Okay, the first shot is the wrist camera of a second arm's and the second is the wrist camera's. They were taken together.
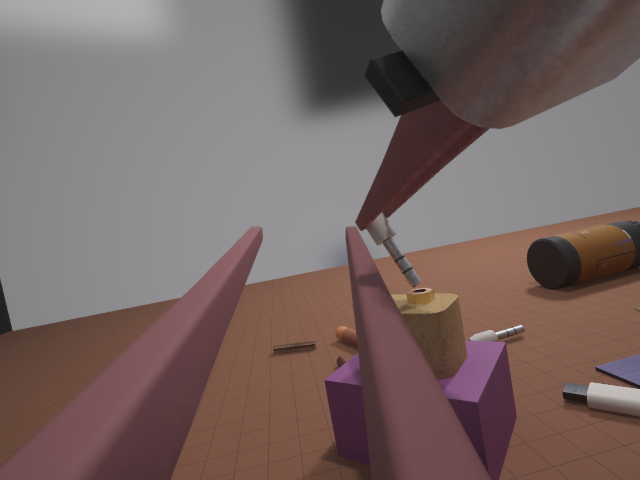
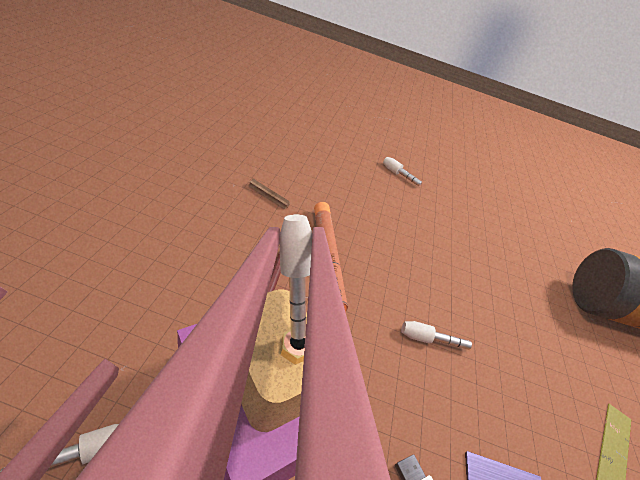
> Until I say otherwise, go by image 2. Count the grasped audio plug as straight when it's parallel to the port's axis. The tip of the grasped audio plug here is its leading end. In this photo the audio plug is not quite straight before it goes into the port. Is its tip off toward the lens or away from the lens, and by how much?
Toward the lens, 20°
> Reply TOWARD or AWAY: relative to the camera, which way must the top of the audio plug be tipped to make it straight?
TOWARD
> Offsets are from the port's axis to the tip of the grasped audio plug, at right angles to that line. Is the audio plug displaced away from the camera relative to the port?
Yes
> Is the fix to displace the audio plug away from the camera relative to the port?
No
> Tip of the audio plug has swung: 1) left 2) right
2
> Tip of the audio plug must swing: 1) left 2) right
1
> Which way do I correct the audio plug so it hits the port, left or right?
right
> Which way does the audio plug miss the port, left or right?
left
